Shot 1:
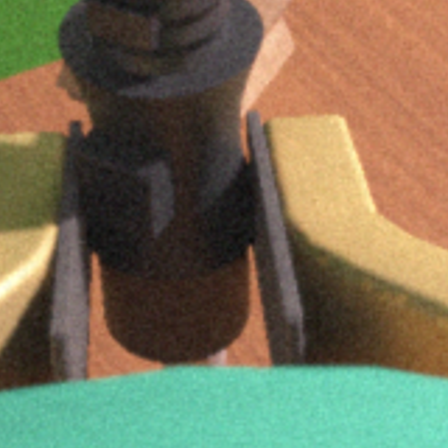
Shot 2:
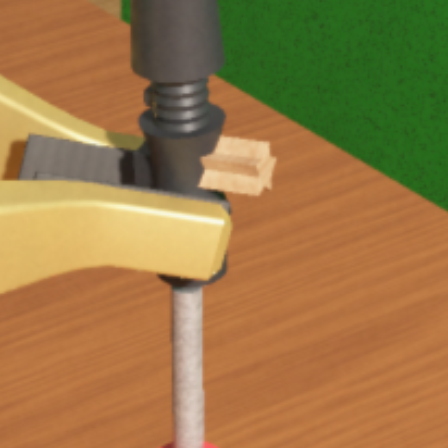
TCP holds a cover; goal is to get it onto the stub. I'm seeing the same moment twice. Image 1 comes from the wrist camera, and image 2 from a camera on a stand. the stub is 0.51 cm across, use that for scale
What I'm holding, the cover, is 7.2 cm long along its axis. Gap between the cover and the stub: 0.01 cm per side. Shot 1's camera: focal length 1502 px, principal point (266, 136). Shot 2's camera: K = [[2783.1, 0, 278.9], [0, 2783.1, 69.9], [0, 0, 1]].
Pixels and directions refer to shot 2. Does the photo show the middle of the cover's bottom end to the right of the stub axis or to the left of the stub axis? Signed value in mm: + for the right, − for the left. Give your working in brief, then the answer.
Bottom at (192, 271), stub at (186, 286)
Gap along the axis ≈ 2.1 mm
Pushed straight on, it lands at (192, 282)
Its miss has a component of 6.2 px to the right
Scale that way ≈ 6.18 px/mm
Offset = 6.2 / 6.18 = 1.0 mm
Answer: +1.0

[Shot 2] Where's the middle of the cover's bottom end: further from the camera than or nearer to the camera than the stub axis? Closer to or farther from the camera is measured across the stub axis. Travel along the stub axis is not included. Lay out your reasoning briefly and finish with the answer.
Shot 2: bottom at (192, 271), stub at (186, 286)
Shot 1: bottom at (177, 310), stub at (192, 338)
Let g be the gap along the axis, d the offset away from shot 2's camera, and s the offset to the right in shot 2
s ≈ 1.0 mm
In shot 2 it looks 2.4 mm out along the axis: 0.87 g + 0.5 d = 2.4
In shot 1 it looks -1.1 mm across the axis (right is positive): -0.99 d + 0.1 s = -1.1
Solving: g = 2.1 mm, d = 1.2 mm
Answer: Further

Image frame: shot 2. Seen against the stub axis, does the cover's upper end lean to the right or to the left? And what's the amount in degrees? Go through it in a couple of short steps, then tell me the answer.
Bottom at (192, 271)
30 mm back along its center line: (180, 104)
If it were straight, that would be at (190, 104)
The difference has a component of 9.3 px to the left
At about 6.36 px/mm, that's 9.3 / 6.36 = 1.5 mm
Its upper end leans asin(1.5 / 30) = 3° that way, so its bottom points to the right
Answer: Left, 3°

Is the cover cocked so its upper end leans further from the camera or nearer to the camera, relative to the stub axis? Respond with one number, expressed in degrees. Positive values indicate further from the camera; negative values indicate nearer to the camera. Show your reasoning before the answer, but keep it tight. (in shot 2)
If it were straight, the cover would be seen about 60° from end-on
It's seen about 61° from end-on
Its upper end leans 61 - 60 = 1° further from the camera, so its bottom points nearer to the camera
Answer: +1
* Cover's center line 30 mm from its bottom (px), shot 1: (159, 1)
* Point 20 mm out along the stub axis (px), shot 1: (185, 141)
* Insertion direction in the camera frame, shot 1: [0.00, 0.79, 0.61]
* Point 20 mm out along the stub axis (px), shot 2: (184, 176)
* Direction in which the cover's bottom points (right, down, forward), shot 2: [0.05, 0.90, 0.43]
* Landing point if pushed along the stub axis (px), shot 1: (178, 329)
